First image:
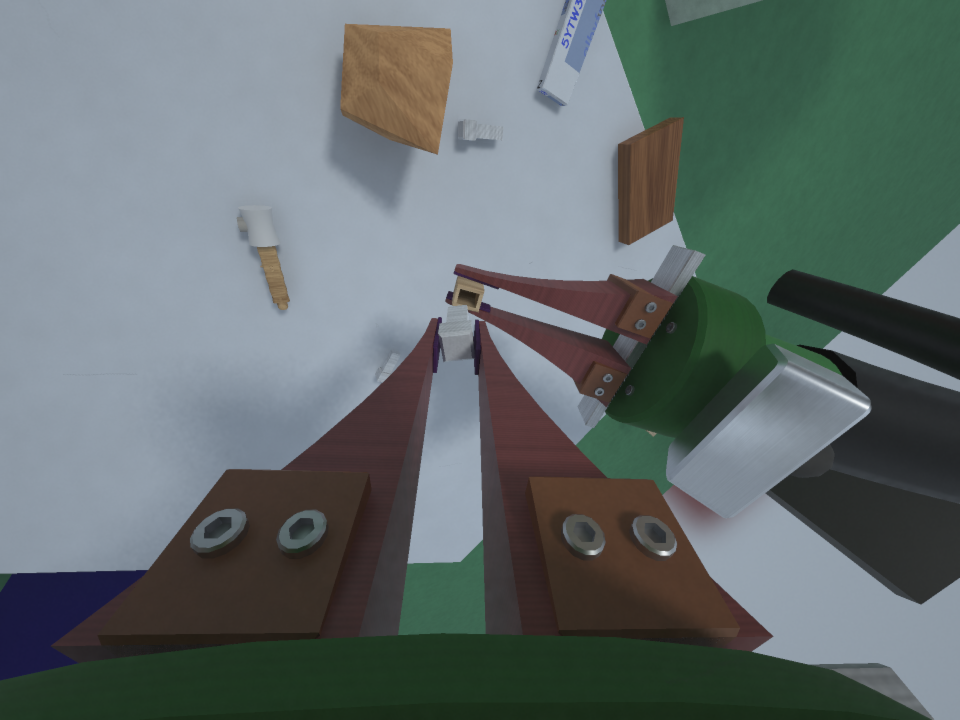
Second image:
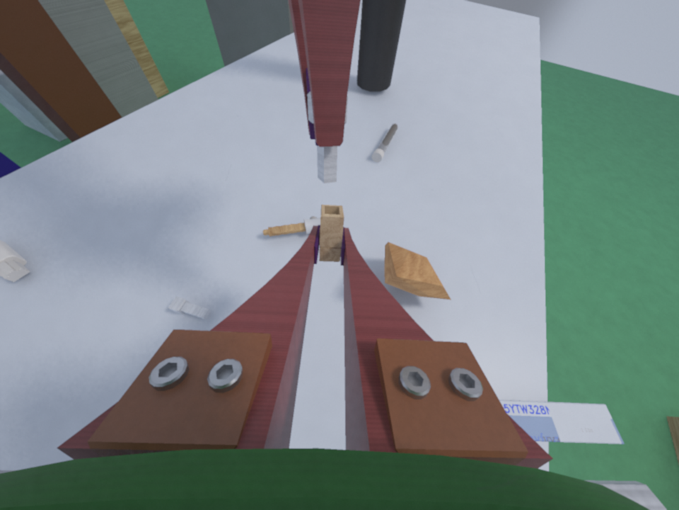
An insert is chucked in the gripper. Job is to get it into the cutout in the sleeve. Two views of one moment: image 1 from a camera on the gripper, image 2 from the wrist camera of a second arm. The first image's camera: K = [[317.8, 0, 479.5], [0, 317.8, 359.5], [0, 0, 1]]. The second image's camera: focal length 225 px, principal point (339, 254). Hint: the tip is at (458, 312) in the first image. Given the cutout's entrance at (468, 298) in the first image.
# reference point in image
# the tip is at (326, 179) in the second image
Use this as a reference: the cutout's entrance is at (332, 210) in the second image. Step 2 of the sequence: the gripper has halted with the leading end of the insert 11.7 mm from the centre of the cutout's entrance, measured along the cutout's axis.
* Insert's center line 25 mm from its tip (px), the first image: (457, 341)
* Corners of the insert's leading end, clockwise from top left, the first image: (447, 306), (467, 304), (468, 317), (449, 319)
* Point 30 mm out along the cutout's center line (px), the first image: (468, 324)
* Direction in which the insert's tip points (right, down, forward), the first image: [-0.05, -0.51, 0.86]
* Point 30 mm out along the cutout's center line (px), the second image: (337, 131)
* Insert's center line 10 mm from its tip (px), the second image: (326, 153)
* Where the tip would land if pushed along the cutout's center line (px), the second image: (325, 206)
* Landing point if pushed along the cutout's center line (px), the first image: (459, 302)

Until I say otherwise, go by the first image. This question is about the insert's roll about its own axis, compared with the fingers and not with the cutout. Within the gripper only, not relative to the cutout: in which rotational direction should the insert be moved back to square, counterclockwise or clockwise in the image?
Clockwise

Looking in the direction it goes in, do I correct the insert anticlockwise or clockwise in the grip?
clockwise

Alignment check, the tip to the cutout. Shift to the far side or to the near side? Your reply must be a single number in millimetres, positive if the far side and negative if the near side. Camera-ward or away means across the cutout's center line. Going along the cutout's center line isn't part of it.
-2.0

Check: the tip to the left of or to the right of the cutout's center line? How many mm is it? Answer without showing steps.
Left, 3.7 mm

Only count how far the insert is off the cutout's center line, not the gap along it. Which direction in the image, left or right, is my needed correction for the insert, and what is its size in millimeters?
Right, 3.7 mm

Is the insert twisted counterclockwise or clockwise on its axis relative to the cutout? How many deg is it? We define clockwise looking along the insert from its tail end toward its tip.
Counterclockwise, 22°

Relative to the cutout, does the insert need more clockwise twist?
Yes.

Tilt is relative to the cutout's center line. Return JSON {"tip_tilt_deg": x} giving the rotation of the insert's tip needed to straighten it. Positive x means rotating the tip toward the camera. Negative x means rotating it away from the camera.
{"tip_tilt_deg": -3}

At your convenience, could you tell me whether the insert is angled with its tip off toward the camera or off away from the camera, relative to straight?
Toward
